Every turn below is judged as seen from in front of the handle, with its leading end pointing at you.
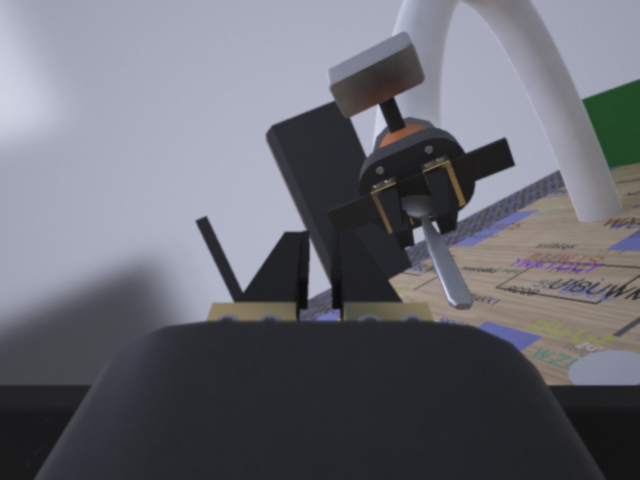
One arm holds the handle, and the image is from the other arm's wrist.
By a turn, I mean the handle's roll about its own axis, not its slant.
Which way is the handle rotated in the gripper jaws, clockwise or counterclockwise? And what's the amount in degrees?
19° clockwise
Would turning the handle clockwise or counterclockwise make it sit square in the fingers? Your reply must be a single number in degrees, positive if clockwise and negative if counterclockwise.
-19
